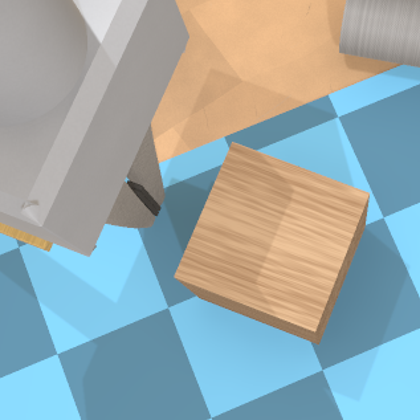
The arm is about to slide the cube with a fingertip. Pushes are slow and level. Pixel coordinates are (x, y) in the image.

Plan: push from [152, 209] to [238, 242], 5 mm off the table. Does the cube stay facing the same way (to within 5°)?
Yes
